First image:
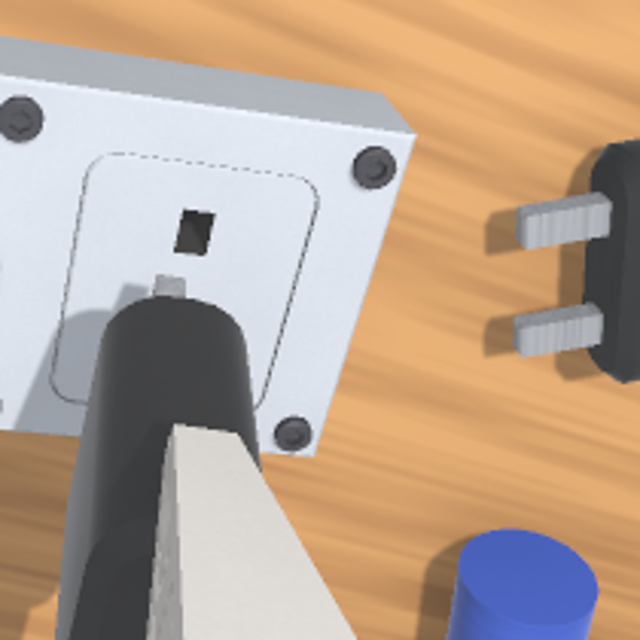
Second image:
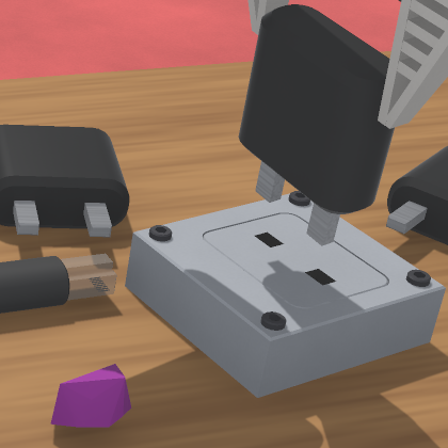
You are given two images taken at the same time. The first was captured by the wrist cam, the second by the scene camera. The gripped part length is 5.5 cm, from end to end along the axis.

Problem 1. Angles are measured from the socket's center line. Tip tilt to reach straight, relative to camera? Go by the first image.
3° away from the camera.
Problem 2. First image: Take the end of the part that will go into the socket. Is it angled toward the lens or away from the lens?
Toward the lens
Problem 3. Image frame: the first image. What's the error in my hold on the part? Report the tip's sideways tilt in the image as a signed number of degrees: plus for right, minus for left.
6°
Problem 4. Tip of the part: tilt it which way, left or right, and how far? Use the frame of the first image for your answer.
6° to the left
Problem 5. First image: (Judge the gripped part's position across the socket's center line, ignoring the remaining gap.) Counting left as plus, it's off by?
6 mm
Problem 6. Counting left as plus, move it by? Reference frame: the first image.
-6 mm
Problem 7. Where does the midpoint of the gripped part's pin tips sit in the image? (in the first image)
x=151, y=354
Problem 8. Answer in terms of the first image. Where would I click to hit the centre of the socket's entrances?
x=180, y=295
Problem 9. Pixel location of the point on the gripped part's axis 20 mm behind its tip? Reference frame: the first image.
x=151, y=450
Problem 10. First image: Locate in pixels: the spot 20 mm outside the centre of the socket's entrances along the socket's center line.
x=197, y=366
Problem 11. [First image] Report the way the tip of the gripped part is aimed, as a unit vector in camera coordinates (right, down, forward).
[0.00, -0.55, 0.83]
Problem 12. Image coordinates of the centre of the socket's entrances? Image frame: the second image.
x=294, y=258
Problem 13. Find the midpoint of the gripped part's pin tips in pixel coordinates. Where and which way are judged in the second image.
x=293, y=217
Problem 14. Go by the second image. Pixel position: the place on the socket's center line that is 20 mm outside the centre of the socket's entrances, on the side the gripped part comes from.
x=308, y=196
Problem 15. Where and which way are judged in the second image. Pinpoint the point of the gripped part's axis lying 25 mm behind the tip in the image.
x=310, y=141
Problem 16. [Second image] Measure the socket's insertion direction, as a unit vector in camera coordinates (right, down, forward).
[-0.06, 0.84, 0.53]
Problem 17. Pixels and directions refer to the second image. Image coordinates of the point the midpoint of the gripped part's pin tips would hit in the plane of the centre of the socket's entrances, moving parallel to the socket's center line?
x=282, y=265
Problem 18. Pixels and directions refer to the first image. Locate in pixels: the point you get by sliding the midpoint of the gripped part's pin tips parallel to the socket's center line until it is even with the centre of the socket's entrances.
x=141, y=300
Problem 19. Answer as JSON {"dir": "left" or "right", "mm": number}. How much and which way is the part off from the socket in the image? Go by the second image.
{"dir": "left", "mm": 3}
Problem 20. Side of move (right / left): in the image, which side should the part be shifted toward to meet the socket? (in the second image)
Right
